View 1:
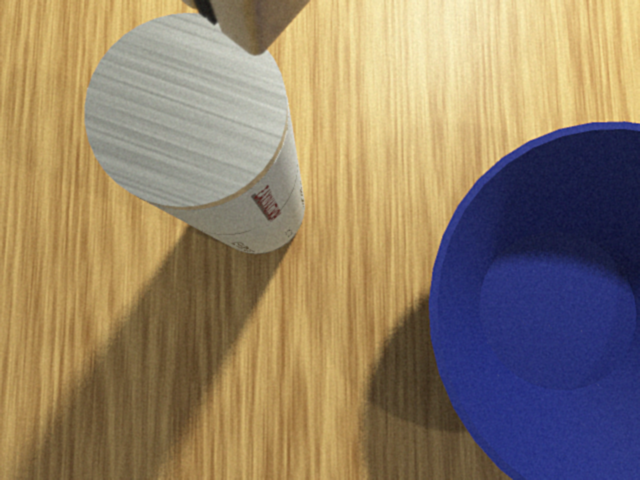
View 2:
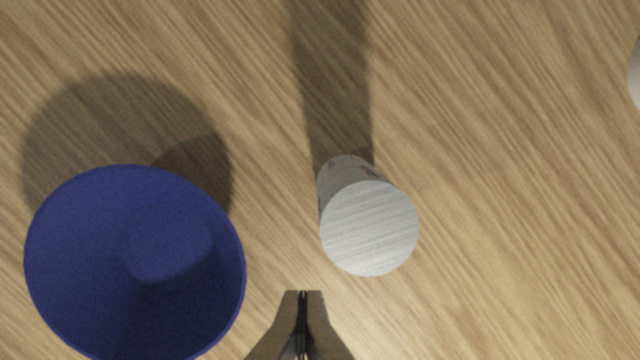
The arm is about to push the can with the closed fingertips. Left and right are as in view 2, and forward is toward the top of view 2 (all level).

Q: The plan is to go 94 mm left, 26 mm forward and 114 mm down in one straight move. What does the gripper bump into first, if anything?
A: Nothing
